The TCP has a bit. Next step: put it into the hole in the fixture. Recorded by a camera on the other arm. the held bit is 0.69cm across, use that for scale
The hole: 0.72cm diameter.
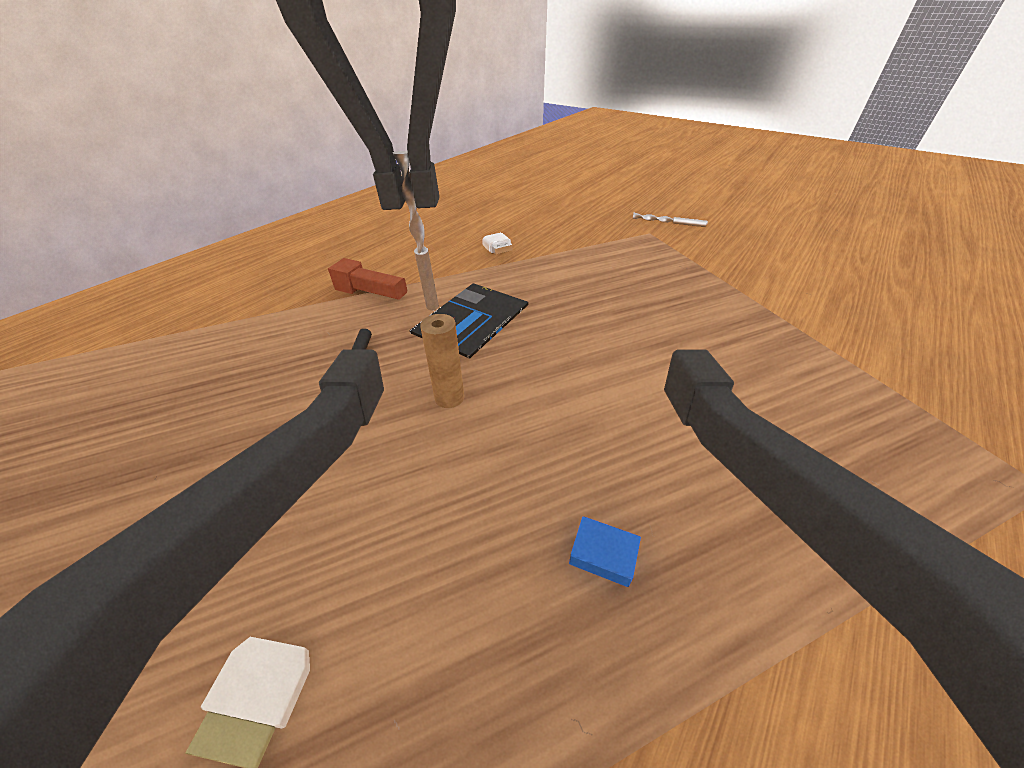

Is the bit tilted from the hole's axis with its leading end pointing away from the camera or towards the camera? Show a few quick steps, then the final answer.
If it were straight, the bit would be seen about 57° from end-on
It's seen about 51° from end-on
Its tail end leans 57 - 51 = 6° towards the camera, so its leading end points away from the camera
Answer: Away
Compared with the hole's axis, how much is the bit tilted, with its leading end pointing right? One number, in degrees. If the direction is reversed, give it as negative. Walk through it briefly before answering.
Leading end at (432,307)
50 mm back along its center line: (415,224)
If it were straight, that would be at (418,218)
The difference has a component of 3.3 px left
At about 2.15 px/mm, that's 3.3 / 2.15 = 1.5 mm
Its tail end leans asin(1.5 / 50) = 2° that way, so its leading end points right
Answer: +2
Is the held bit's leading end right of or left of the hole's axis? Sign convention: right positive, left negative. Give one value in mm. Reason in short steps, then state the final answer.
Leading end at (432,307), hole at (437,323)
Gap along the axis ≈ 9.2 mm
Pushed straight in, it lands at (435,320)
Its miss has a component of 2.3 px left
Scale that way ≈ 1.77 px/mm
Offset = 2.3 / 1.77 = 1.3 mm
Answer: -1.3
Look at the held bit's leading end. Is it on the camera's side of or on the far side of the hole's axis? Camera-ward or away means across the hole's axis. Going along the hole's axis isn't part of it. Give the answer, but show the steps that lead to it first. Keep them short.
Leading end at (432,307), hole at (437,323)
Gap along the axis ≈ 9.2 mm
Pushed straight in, it lands at (435,320)
Its miss has a component of 3.3 px away from the camera
Scale that way ≈ 1.01 px/mm
Offset = 3.3 / 1.01 = 3.3 mm
Answer: Far side
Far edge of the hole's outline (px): (437,320)
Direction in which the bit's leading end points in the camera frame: [0.01, 0.63, 0.78]
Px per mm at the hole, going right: 1.8
